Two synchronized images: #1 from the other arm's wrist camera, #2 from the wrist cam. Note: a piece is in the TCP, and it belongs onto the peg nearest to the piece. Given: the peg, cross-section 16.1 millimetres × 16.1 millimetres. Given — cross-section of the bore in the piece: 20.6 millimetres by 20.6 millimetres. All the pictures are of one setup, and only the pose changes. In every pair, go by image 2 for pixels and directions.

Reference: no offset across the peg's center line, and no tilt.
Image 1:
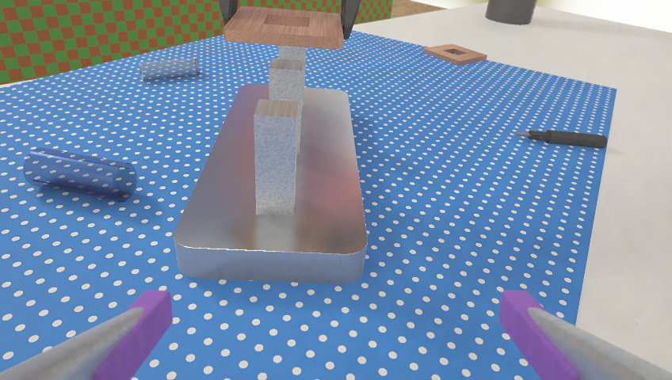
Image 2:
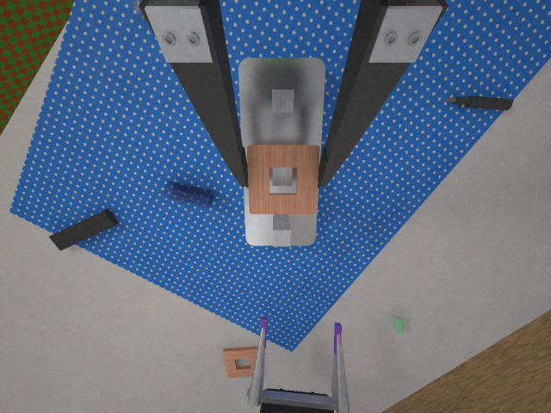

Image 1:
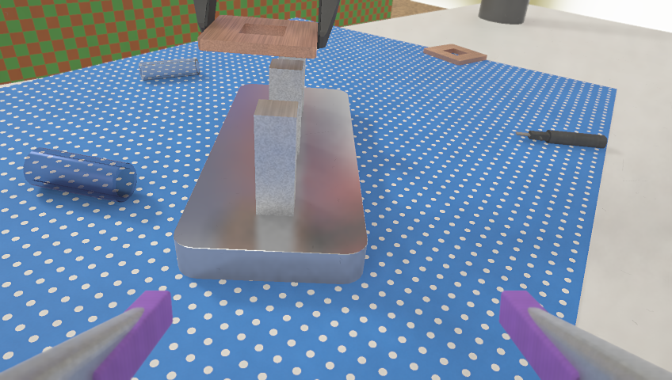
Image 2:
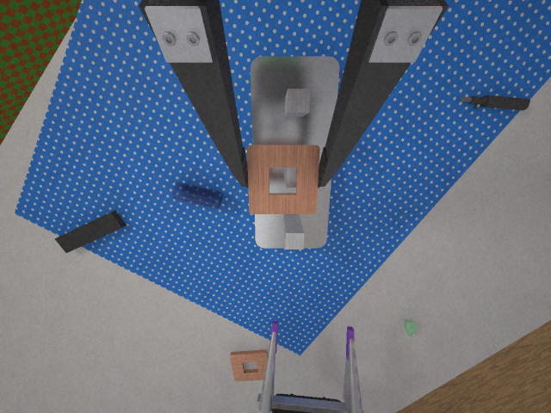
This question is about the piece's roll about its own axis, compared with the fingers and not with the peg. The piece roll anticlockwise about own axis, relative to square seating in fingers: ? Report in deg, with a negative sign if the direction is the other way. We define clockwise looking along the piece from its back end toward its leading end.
0

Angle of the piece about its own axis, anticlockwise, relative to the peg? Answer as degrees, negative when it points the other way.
0

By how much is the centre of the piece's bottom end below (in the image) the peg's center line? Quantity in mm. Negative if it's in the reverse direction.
0

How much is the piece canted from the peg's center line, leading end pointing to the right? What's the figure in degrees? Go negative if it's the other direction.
0

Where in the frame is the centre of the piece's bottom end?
(282,179)

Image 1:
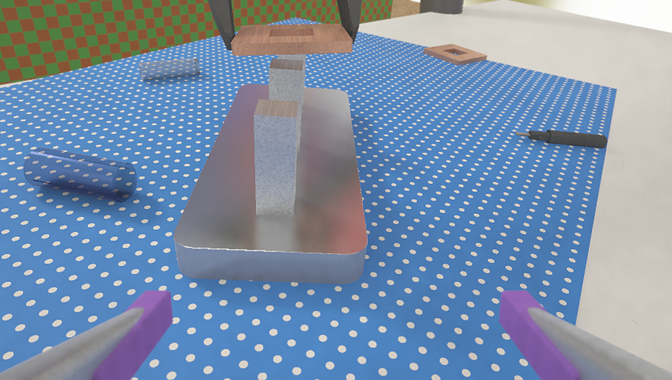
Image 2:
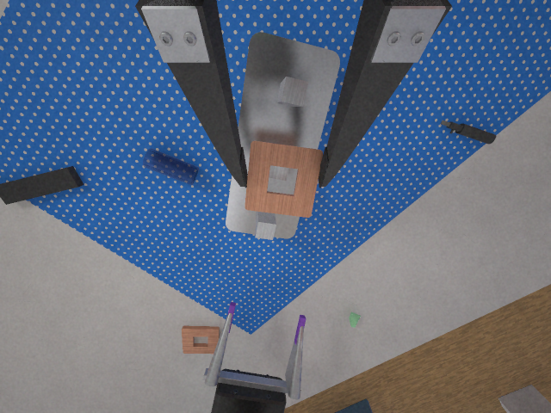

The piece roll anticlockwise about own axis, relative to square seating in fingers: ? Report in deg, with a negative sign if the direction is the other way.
-8

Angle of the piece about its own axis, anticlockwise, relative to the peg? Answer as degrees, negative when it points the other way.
4

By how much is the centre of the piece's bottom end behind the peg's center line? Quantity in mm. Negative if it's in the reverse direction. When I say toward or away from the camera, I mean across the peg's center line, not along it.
6

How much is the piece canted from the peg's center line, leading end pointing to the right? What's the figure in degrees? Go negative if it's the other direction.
2

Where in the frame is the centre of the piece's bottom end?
(282,179)

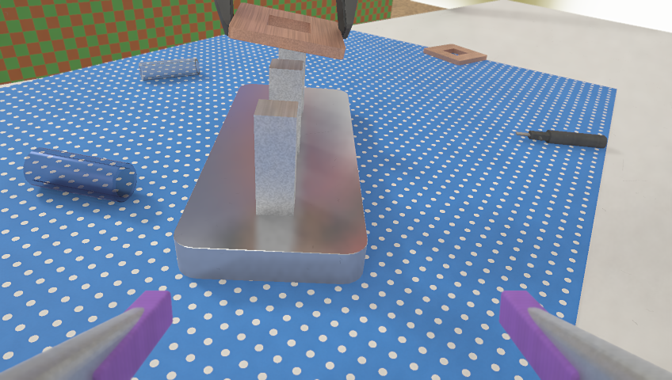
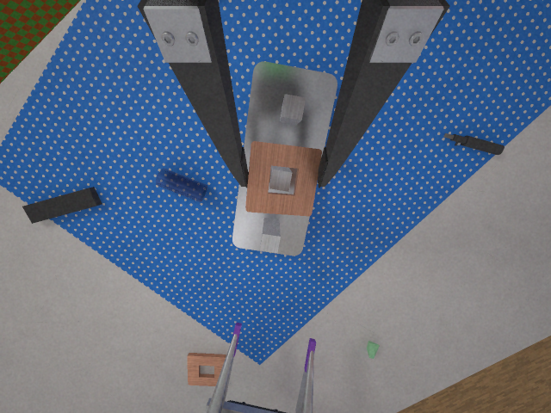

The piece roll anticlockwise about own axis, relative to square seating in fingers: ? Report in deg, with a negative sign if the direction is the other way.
-7

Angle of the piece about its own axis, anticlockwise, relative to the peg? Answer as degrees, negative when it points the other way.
3

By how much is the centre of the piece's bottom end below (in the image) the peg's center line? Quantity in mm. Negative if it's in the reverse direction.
-3

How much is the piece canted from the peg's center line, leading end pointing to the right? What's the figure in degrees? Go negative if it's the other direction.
-7

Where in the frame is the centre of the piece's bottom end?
(282,179)

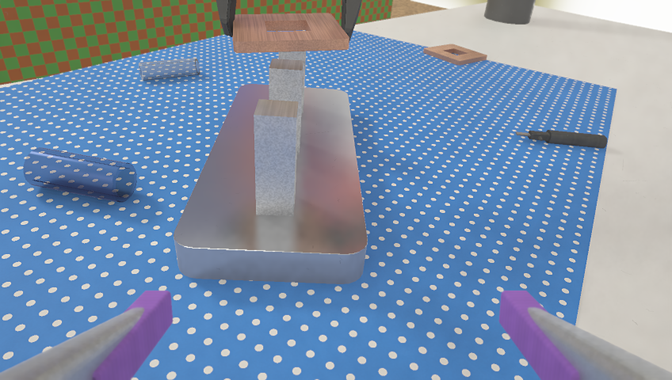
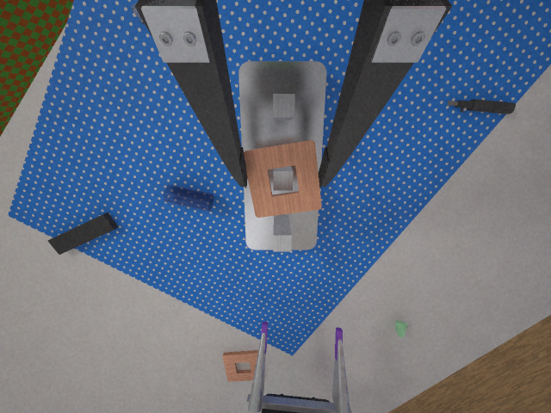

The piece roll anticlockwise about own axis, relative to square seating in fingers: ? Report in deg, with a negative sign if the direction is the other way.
9

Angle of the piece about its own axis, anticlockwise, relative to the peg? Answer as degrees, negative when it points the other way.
9

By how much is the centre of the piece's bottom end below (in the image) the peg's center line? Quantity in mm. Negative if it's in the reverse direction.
-4

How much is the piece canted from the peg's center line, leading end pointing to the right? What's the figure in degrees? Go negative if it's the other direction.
3

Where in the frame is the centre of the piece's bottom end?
(283,179)
